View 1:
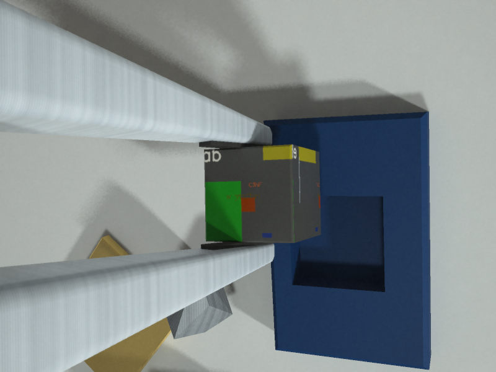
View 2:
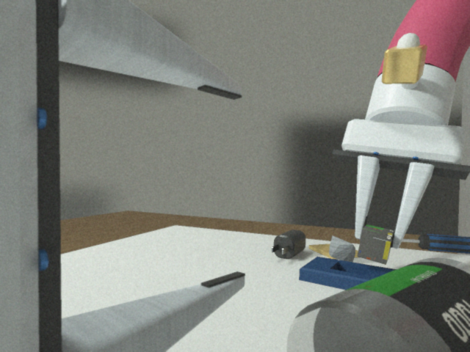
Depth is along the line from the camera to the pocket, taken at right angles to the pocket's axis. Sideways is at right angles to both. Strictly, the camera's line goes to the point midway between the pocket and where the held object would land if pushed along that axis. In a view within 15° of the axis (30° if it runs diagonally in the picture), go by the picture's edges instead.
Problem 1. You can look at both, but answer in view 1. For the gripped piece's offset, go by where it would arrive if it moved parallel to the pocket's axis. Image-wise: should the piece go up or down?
Down

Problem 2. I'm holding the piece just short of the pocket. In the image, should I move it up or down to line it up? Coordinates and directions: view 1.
down

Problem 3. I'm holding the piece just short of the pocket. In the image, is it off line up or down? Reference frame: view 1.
up

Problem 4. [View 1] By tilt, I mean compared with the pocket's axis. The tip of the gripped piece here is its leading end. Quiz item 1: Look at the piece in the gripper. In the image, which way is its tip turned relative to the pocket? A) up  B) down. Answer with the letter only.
B

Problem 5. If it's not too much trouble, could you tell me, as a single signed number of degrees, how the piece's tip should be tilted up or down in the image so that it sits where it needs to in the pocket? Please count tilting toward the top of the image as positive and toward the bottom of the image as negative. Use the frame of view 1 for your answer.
+9°

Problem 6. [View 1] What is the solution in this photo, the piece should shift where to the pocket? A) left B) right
B

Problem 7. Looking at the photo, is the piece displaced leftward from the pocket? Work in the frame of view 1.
Yes
